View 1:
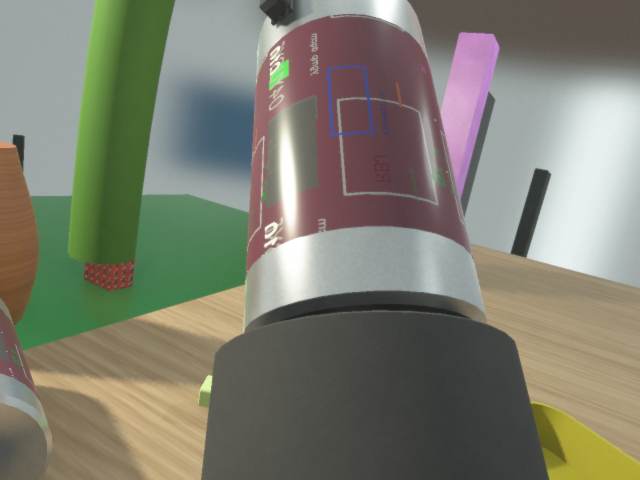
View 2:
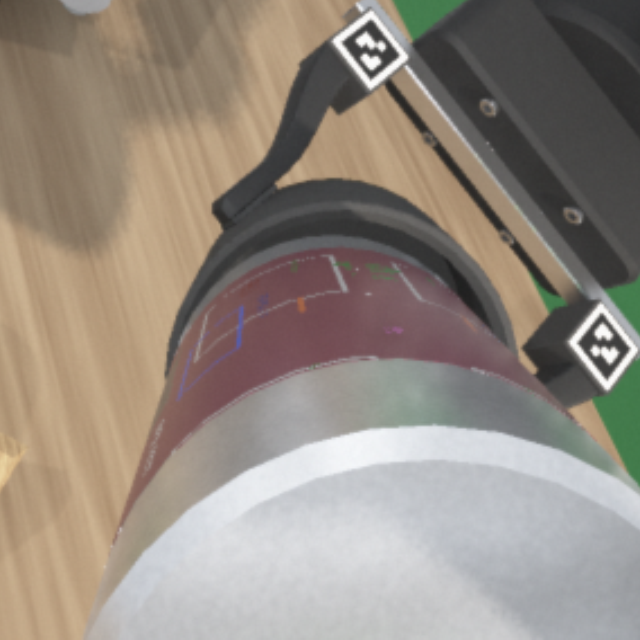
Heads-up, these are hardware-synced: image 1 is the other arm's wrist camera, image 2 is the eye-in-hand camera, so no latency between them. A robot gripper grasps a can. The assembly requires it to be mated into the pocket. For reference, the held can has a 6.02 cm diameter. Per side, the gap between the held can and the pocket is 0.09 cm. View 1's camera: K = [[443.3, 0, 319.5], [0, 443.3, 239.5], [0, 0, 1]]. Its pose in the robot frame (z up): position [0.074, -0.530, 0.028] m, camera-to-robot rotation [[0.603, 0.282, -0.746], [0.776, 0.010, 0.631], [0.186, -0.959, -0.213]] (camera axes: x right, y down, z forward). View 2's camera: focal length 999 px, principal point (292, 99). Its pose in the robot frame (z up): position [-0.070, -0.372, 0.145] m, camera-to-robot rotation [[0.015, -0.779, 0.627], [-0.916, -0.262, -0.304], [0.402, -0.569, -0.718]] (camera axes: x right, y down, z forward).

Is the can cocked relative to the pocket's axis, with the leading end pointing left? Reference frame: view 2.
yes
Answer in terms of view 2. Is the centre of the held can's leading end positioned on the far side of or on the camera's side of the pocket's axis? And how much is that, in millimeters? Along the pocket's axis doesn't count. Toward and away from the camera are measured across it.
far side, 0.5 mm
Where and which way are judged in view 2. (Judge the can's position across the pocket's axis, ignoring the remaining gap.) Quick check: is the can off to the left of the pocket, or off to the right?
It's off to the left.
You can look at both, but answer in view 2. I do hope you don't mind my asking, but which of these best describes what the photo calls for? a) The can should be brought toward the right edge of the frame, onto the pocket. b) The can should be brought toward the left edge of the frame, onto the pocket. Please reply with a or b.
a
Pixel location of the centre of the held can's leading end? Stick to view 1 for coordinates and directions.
(363, 344)
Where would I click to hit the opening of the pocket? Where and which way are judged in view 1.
(362, 364)
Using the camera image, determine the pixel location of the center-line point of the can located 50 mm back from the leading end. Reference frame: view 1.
(350, 183)
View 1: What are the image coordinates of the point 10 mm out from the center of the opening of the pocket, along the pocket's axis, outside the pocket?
(359, 324)
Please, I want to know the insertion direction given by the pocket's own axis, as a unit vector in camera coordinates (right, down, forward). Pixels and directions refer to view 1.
[0.01, 0.86, -0.51]
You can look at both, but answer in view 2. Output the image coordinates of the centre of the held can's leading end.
(329, 392)
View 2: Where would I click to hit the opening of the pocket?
(342, 378)
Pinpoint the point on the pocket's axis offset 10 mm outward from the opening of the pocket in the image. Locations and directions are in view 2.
(345, 394)
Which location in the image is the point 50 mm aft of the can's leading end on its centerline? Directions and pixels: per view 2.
(354, 500)
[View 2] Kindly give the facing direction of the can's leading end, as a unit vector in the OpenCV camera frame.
[-0.03, -0.01, 1.00]
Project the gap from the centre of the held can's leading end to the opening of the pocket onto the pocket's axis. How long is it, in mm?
5.6 mm
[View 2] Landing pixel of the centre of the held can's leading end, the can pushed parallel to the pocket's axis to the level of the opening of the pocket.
(328, 383)
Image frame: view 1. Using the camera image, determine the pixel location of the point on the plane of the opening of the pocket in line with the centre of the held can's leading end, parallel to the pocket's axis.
(365, 367)
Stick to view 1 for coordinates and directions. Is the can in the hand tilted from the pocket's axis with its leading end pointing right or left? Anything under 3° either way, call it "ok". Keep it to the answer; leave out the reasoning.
ok
